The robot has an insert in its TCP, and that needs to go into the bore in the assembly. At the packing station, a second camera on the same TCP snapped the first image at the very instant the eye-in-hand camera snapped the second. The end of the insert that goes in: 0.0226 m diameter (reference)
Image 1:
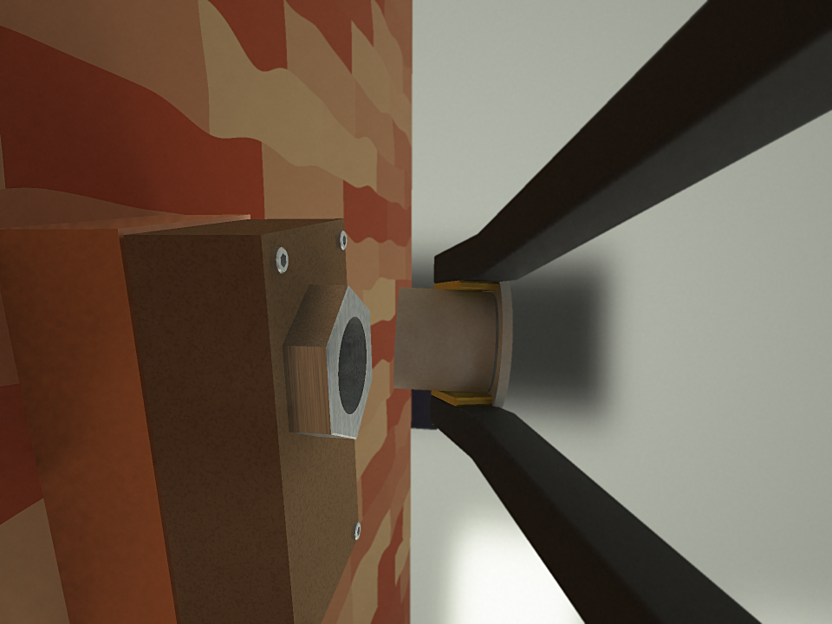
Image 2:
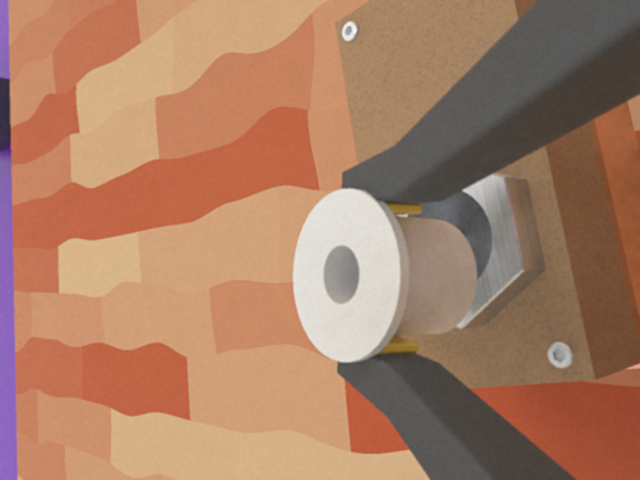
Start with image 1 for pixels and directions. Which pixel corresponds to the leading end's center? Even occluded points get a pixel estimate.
(397, 337)

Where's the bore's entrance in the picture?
(353, 365)

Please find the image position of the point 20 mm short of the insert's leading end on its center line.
(486, 342)

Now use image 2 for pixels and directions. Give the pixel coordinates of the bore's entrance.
(444, 240)

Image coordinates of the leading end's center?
(432, 276)

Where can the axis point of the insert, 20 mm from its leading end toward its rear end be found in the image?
(354, 274)

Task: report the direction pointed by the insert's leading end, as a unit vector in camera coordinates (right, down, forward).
[0.81, 0.05, 0.59]

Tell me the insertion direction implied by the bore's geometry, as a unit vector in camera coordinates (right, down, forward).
[0.70, 0.02, 0.71]

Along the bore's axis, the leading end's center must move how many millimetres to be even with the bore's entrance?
11.4 mm

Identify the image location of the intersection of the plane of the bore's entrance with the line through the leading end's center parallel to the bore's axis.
(463, 275)

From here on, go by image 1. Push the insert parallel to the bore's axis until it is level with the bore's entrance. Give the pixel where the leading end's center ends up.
(348, 335)

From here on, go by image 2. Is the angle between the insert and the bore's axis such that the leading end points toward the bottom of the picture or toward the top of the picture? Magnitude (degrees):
down, 2°

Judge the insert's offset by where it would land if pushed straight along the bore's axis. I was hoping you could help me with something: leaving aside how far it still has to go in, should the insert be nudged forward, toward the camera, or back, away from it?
back

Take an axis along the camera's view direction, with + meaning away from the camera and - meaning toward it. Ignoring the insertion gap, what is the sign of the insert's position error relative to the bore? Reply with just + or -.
-

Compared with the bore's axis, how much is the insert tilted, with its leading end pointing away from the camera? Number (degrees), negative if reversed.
-9

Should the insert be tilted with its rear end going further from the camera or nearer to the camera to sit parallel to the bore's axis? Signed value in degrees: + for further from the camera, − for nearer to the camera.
-9
